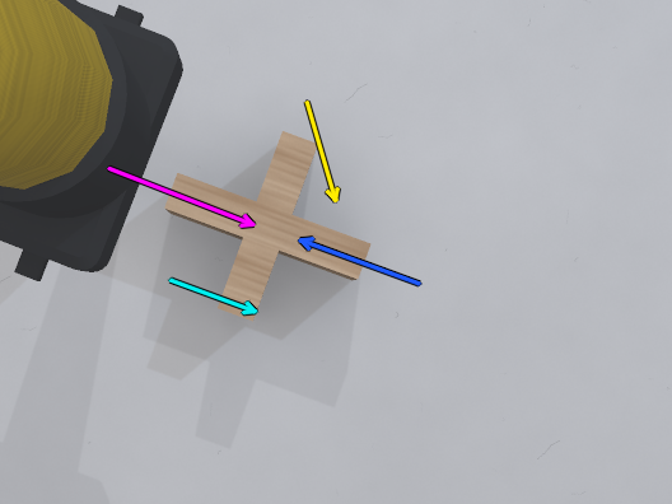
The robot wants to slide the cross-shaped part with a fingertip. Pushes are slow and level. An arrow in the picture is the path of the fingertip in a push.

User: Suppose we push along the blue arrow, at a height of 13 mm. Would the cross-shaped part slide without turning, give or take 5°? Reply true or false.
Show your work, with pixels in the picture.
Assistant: The push goes from (418, 283) to (301, 240).
In the picture, it goes mostly left.
The center of mass is at (267, 228).
The push's line passes through the center of mass.
Pushing left, through the center of mass, slides it with almost no turn.
Answer: true
